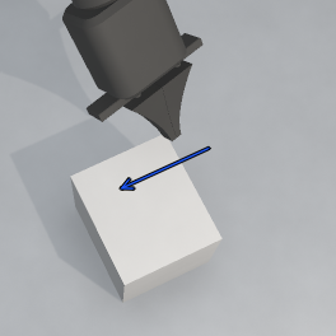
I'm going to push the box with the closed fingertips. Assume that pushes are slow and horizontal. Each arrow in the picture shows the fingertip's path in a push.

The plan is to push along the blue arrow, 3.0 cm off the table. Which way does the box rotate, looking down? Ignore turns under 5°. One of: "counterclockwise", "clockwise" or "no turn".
counterclockwise
